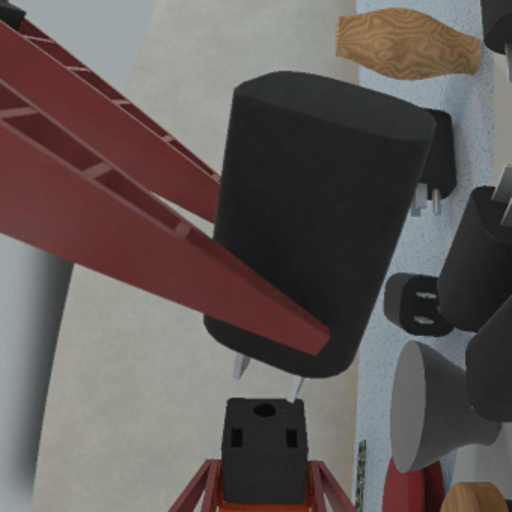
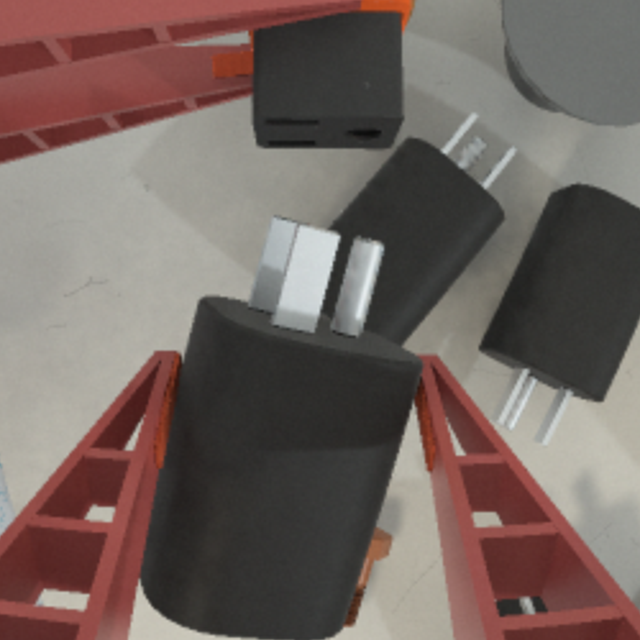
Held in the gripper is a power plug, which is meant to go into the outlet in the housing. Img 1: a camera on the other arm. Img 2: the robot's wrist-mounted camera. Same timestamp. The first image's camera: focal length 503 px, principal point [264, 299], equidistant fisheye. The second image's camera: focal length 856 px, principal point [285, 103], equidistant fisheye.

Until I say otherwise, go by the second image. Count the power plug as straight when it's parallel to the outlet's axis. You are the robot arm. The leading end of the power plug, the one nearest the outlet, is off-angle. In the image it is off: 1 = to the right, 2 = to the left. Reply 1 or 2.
1
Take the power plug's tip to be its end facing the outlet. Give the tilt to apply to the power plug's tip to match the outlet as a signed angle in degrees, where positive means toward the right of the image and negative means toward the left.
-14.4°
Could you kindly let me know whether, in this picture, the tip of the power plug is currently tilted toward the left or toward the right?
The tip is tilted toward the right.
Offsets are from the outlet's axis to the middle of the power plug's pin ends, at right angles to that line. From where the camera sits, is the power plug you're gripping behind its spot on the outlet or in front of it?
Behind
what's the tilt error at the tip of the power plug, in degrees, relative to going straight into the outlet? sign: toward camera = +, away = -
+8.9°
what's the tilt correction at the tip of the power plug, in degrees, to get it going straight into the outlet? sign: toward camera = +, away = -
-8.9°
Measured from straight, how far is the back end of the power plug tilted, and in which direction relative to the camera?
8.9°, away from the camera
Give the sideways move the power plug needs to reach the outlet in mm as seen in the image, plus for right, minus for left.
-1.5 mm
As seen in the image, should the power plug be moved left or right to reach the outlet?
Left
